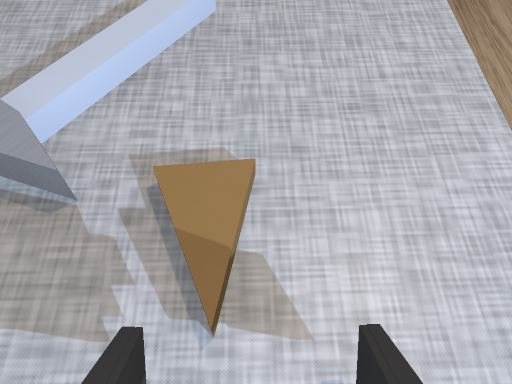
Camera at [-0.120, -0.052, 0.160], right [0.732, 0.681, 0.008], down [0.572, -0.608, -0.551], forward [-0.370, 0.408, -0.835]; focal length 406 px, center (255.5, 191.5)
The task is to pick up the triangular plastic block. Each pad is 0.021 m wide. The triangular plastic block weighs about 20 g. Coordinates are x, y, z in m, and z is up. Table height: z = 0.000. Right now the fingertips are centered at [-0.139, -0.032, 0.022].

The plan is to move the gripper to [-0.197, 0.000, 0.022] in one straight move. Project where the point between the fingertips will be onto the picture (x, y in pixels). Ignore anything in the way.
[201, 191]

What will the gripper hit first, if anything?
Nothing
